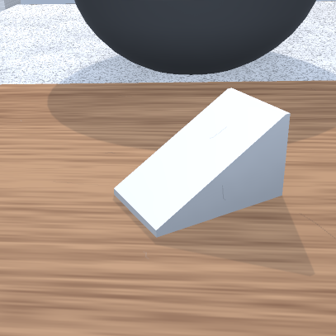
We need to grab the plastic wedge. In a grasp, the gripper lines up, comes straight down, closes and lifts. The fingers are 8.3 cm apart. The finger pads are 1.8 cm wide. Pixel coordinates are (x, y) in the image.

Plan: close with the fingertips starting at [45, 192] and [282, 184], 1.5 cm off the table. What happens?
A finger catches its edge, and pushes it aside.
